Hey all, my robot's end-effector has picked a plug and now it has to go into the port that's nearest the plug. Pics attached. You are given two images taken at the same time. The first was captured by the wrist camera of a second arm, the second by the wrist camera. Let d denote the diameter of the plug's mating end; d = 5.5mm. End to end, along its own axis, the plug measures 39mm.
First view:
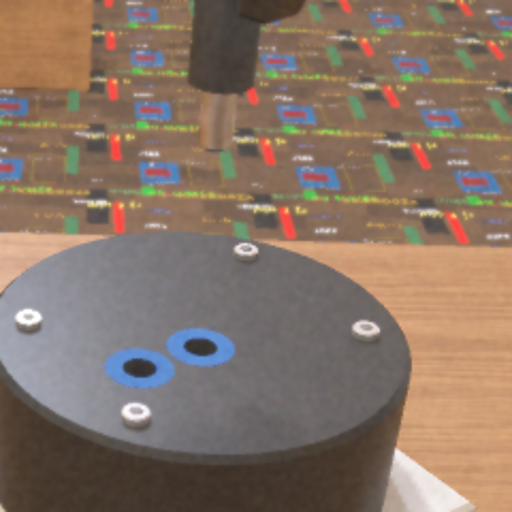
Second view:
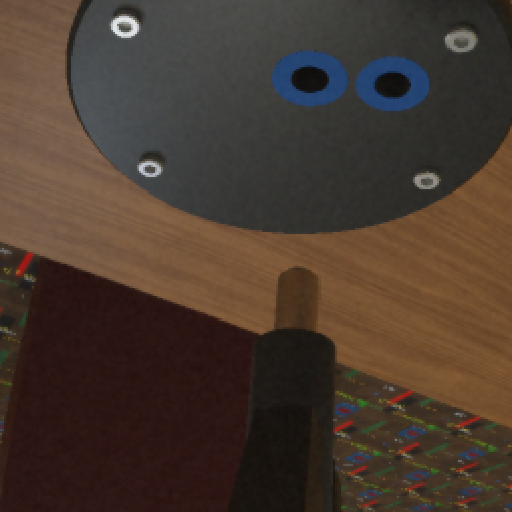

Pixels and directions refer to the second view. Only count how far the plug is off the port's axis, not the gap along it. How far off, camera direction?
0.8 mm too far from the camera.
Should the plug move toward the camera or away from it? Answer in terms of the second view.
toward
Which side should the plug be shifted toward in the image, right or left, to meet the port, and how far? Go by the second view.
Left, 0.7 mm
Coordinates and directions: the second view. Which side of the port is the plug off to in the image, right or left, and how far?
Right, 0.7 mm
